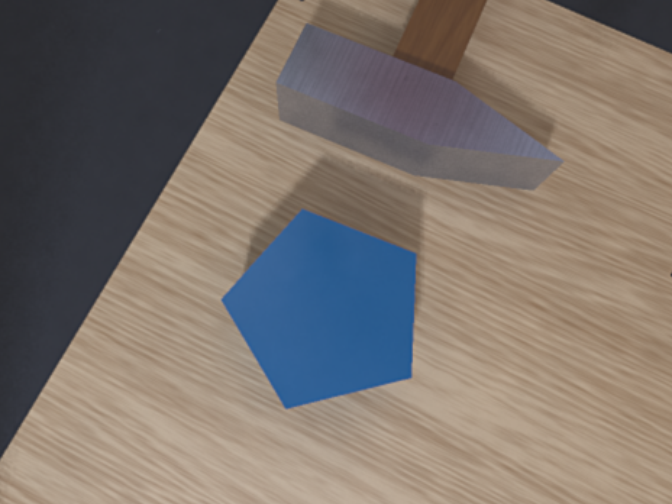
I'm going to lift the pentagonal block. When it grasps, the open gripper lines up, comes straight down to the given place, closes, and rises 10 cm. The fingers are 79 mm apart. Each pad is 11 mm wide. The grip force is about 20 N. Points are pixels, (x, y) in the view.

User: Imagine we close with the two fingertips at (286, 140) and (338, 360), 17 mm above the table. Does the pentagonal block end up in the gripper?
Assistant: No.
